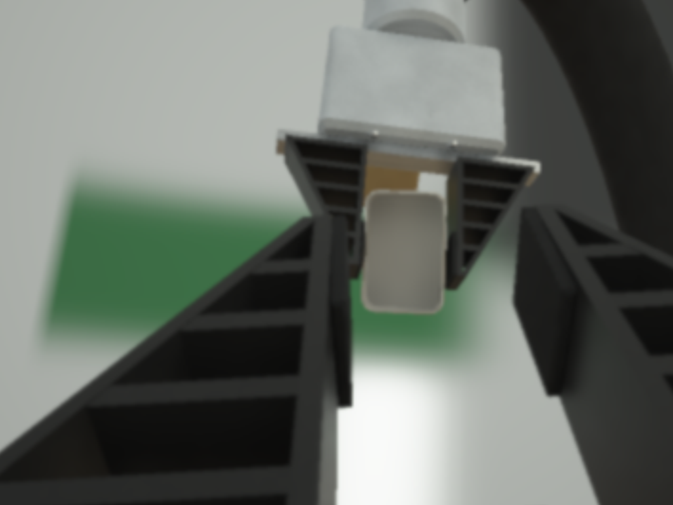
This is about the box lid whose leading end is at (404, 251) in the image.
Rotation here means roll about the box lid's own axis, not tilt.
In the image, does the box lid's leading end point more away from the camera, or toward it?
Toward

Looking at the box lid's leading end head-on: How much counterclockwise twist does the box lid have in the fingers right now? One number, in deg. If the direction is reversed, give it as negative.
4

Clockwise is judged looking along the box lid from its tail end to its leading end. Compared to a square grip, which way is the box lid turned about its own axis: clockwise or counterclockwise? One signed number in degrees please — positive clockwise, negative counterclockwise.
4

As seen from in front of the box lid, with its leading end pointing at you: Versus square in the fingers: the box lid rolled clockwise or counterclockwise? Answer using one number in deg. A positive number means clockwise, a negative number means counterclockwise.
-4

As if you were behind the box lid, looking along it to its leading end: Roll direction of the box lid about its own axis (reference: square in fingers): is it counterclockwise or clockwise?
Clockwise
